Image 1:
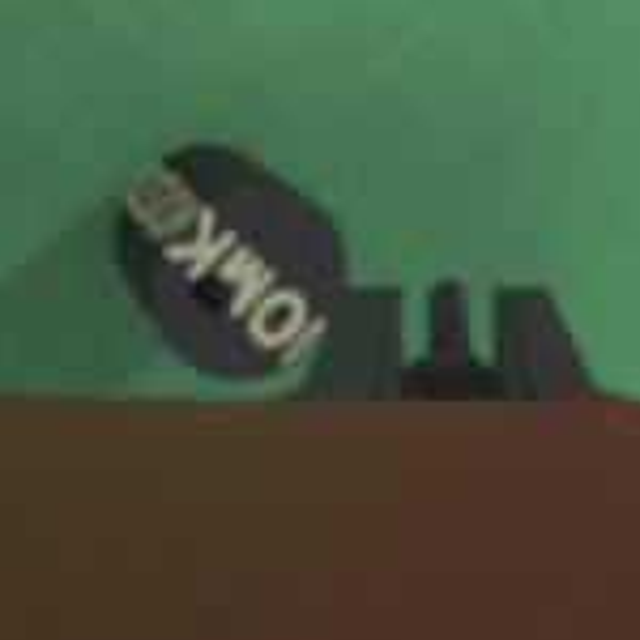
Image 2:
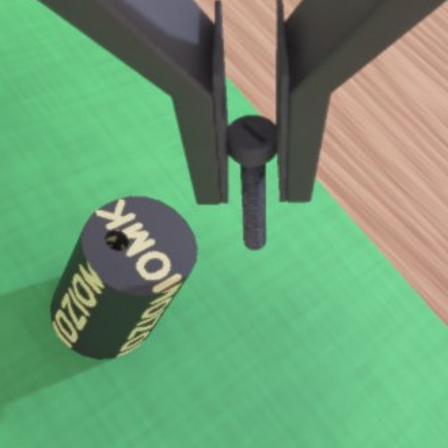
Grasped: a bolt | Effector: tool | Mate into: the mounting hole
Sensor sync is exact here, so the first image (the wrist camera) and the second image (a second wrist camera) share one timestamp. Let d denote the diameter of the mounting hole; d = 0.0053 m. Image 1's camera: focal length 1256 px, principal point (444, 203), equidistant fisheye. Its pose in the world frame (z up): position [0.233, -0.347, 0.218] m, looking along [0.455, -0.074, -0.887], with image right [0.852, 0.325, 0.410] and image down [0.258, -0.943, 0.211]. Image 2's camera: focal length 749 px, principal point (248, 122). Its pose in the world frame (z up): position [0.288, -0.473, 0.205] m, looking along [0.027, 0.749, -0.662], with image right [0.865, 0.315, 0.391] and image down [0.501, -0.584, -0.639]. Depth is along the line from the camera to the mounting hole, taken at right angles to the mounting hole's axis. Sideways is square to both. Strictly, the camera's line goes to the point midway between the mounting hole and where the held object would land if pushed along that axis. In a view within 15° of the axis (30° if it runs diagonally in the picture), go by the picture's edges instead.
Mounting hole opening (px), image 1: (211, 294)
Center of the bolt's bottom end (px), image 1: (447, 296)
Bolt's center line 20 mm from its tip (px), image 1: (448, 354)
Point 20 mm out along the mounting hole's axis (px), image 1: (256, 345)
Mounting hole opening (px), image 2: (117, 240)
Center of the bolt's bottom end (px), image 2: (254, 241)
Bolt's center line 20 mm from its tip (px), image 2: (253, 182)
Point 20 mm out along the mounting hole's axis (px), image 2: (145, 184)
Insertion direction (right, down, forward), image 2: [-0.39, 0.64, 0.66]
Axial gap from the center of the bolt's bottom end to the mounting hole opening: 11 mm
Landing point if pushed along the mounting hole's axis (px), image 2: (235, 268)
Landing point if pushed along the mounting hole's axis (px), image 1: (412, 273)
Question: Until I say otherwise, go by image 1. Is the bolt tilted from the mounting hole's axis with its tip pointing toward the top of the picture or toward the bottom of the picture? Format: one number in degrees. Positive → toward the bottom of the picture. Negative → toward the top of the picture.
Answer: 0
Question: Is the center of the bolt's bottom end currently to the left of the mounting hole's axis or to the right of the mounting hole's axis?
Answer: Right
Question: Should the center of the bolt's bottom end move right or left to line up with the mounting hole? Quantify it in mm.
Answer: 27 mm left
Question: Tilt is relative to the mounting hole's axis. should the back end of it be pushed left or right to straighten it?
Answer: right
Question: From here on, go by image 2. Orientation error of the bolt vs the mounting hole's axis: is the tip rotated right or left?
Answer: Right
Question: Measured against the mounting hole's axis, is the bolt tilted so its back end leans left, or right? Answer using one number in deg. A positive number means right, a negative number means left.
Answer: -22
